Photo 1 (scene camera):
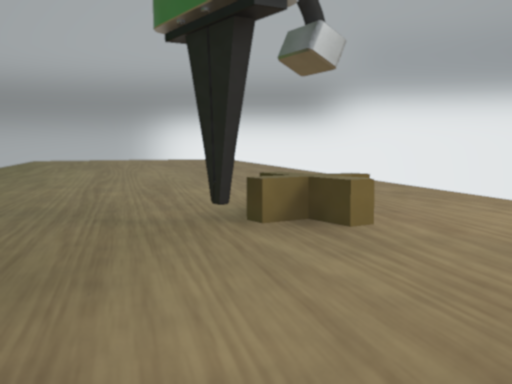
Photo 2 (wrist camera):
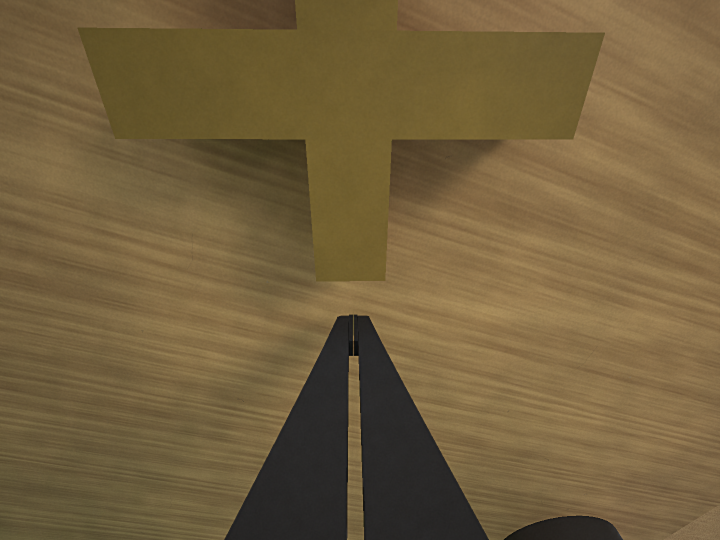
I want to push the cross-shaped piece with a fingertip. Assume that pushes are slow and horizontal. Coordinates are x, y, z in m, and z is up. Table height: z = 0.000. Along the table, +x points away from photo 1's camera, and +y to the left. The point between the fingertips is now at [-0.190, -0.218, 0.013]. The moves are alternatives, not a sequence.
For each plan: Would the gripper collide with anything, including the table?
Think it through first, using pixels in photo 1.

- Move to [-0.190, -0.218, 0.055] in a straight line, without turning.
Path of the gripper's tip: [220, 204] to [219, 137]
Height above the table: 0.013 m to 0.055 m
Nothing is in the way.
Answer: No.

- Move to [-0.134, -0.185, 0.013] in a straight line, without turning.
Path of the gripper's tip: [220, 204] to [178, 195]
Height above the table: 0.013 m to 0.013 m
Nothing is in the way.
Answer: No.

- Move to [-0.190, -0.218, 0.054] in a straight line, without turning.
Path of the gripper's tip: [220, 204] to [219, 138]
Height above the table: 0.013 m to 0.054 m
Nothing is in the way.
Answer: No.
